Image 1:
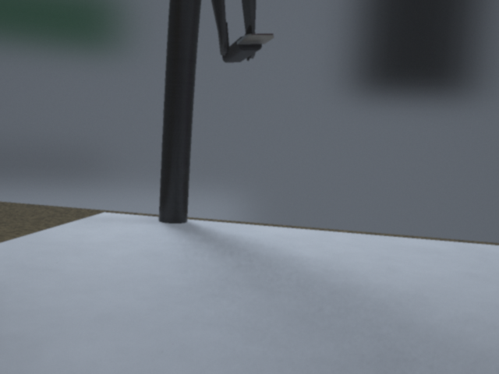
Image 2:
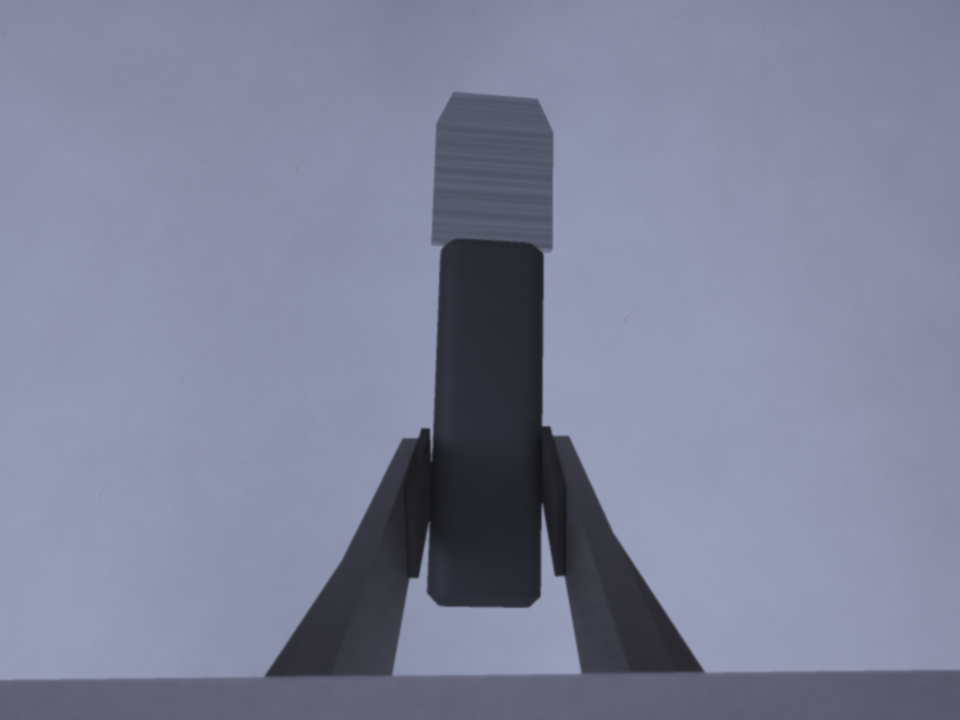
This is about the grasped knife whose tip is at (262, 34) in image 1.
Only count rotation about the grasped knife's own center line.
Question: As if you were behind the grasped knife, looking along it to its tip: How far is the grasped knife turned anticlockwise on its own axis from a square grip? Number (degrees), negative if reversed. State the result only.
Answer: -7.1
